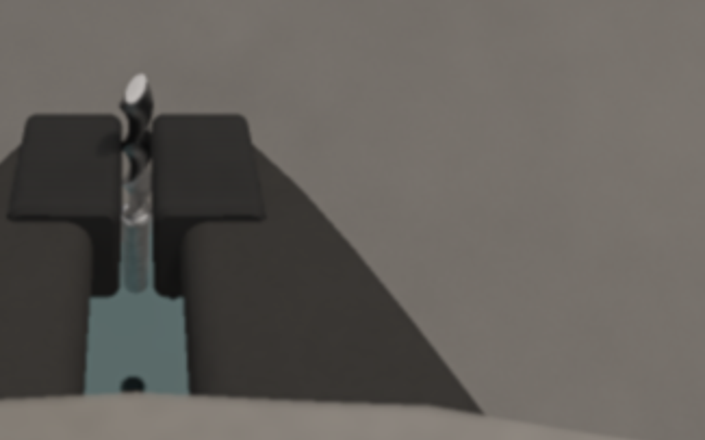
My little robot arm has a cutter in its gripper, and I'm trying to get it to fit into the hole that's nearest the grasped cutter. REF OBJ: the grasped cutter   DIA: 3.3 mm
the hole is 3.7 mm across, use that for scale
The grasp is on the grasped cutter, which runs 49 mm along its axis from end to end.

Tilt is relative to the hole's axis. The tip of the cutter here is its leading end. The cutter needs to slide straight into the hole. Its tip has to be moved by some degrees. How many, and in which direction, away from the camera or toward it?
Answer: 10 degrees, toward the camera.

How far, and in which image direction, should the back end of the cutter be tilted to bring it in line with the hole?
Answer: 2° to the left

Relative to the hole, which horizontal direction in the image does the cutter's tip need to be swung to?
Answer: Right

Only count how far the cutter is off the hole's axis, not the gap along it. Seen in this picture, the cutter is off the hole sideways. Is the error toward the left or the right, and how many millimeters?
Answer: Toward the right, 2 mm

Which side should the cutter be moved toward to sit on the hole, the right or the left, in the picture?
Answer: left

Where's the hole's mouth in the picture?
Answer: [132, 386]

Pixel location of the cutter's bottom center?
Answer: [136, 282]

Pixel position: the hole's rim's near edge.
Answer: [133, 397]

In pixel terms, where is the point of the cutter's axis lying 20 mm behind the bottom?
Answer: [135, 219]

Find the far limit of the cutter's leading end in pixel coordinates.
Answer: [134, 270]

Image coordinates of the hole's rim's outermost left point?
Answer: [120, 388]

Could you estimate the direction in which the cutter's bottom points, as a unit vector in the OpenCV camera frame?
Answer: [0.00, 0.48, 0.88]

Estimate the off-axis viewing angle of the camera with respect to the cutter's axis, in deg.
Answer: 21

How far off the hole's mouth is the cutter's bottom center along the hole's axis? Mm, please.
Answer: 33 mm

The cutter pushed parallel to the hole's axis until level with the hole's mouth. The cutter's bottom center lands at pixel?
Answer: [146, 392]

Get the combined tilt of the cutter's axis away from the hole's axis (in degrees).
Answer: 10
